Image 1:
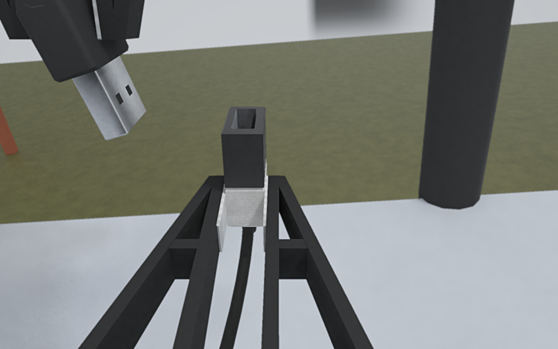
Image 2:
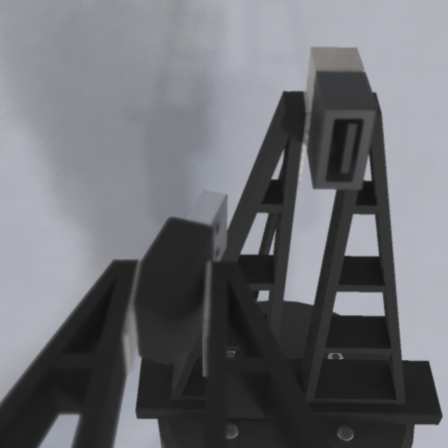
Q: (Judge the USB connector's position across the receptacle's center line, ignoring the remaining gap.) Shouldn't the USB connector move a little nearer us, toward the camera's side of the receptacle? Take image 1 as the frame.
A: No
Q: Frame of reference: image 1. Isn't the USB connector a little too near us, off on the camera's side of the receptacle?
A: Yes
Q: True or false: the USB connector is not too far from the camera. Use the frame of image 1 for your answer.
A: True
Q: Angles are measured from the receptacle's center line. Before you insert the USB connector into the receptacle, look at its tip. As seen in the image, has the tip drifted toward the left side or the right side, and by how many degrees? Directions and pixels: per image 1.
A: The right side, 17 degrees
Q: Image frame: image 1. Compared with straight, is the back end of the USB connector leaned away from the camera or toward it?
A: Away from the camera
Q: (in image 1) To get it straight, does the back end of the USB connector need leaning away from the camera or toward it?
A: Toward the camera
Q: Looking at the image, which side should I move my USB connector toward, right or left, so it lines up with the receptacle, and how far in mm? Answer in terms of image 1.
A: Right, 23.6 mm
